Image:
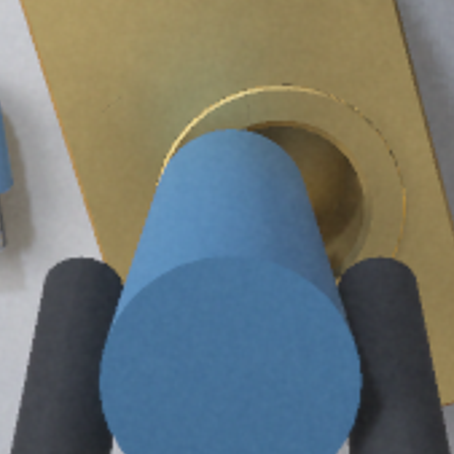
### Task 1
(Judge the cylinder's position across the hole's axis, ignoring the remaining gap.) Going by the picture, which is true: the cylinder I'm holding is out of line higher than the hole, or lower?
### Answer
higher
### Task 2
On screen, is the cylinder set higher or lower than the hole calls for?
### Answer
higher
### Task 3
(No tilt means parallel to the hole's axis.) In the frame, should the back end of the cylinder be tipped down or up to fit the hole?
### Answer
down
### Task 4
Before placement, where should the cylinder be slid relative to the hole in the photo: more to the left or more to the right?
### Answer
It should be slid more to the right.
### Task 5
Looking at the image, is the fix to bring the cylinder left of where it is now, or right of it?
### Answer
The fix is to bring it right.
